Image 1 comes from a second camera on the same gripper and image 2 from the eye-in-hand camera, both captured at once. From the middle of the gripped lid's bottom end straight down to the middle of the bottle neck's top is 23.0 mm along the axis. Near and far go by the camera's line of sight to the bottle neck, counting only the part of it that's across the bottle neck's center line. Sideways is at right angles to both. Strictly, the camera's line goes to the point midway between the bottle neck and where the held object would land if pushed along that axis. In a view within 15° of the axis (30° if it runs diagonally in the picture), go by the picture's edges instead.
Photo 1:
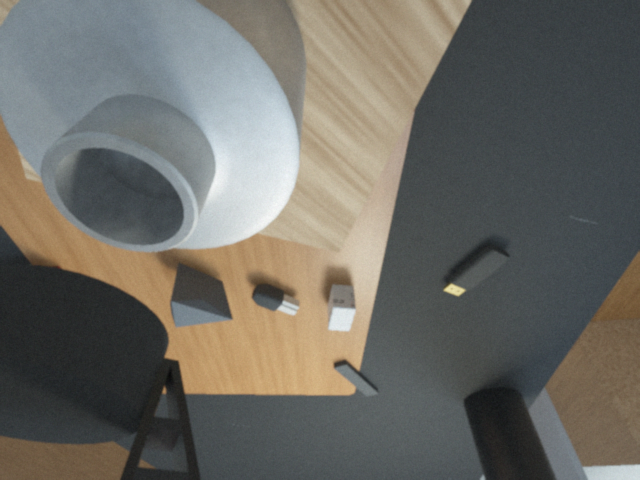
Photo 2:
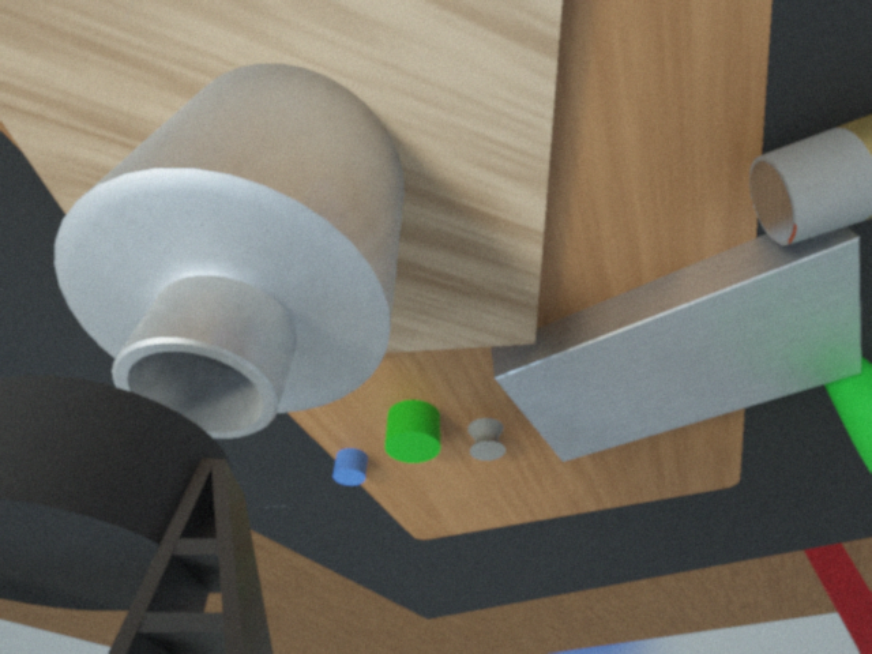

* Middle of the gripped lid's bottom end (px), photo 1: (74, 325)
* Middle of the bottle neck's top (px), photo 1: (122, 202)
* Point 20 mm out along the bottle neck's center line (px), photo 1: (76, 268)
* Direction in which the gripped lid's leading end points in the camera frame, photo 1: [0.00, -0.68, 0.73]
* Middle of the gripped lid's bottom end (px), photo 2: (106, 453)
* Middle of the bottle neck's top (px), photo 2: (197, 395)
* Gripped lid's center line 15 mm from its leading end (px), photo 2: (48, 555)
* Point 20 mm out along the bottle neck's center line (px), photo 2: (156, 484)
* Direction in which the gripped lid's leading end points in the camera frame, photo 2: [0.00, -0.68, 0.73]
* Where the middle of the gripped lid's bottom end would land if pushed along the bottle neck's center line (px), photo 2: (168, 346)
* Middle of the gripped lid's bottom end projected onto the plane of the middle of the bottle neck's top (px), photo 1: (121, 246)
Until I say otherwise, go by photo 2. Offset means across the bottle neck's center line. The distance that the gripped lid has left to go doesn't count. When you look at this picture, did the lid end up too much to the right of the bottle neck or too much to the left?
left
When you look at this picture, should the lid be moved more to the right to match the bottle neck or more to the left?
right
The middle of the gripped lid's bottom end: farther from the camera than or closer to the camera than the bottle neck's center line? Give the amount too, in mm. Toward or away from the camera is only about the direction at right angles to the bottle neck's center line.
Closer, 11.8 mm
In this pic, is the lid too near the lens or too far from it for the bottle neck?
Too near
